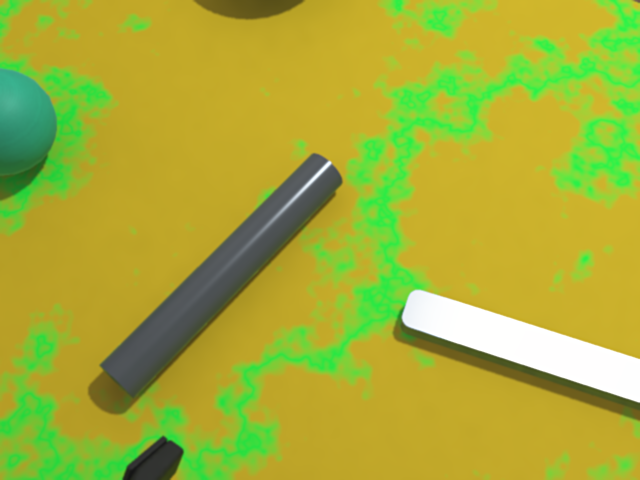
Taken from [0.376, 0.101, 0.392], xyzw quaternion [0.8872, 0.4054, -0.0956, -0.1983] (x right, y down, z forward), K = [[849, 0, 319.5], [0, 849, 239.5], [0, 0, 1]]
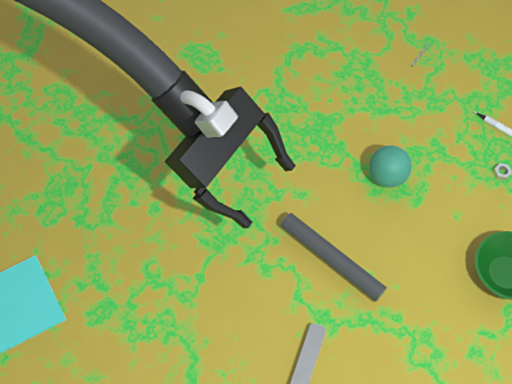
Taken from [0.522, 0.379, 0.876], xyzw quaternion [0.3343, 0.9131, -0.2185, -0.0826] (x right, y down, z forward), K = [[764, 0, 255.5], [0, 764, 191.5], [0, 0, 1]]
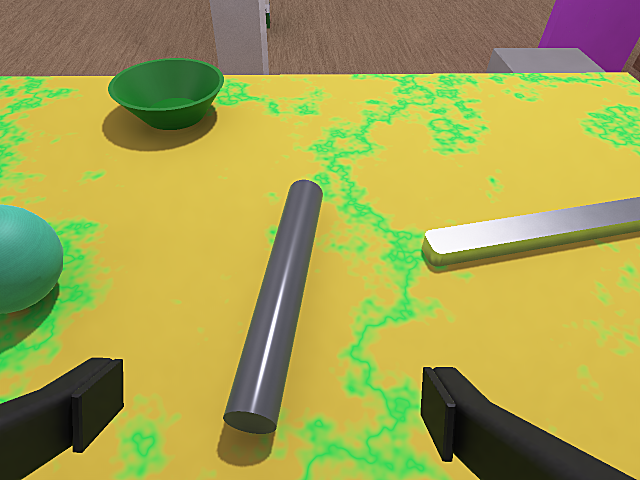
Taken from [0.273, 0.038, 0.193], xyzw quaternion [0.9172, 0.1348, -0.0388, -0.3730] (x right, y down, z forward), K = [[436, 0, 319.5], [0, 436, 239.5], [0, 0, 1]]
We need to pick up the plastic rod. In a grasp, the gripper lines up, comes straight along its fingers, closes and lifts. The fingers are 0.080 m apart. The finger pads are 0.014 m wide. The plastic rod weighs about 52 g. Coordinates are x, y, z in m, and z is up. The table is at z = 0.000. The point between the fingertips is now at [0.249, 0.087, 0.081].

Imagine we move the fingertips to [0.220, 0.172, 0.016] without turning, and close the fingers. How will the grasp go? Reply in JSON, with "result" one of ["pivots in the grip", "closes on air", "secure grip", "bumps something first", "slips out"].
{"result": "secure grip"}

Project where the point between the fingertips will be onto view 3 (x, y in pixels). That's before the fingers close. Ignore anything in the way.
[284, 278]

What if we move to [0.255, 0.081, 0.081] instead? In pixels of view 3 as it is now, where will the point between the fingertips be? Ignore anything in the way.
[290, 411]

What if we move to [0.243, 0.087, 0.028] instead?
[265, 448]
